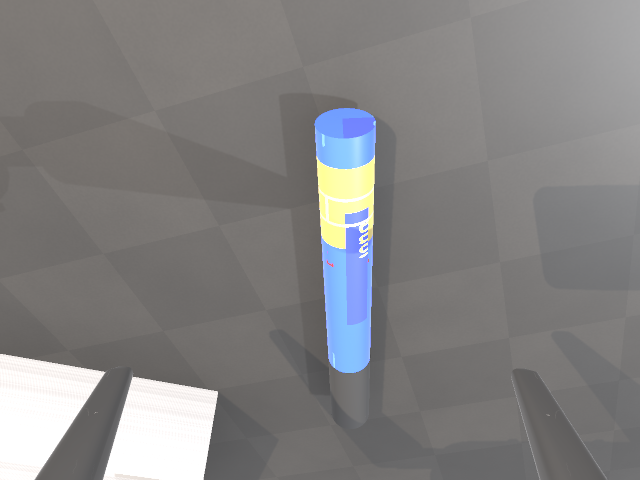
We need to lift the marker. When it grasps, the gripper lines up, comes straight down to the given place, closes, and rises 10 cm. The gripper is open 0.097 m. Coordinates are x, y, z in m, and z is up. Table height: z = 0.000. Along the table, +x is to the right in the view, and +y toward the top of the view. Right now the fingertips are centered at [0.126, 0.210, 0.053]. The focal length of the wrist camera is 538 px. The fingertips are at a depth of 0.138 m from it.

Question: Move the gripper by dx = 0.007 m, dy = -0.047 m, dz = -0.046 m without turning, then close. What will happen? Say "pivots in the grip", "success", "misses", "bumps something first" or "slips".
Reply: success

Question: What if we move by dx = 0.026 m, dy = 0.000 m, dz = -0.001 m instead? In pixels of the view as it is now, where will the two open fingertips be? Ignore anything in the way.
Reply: [233, 366] and [609, 368]

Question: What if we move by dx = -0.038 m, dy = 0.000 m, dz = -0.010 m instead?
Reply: [4, 337] and [362, 339]

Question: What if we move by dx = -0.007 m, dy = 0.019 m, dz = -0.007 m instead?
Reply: [93, 300] and [494, 302]
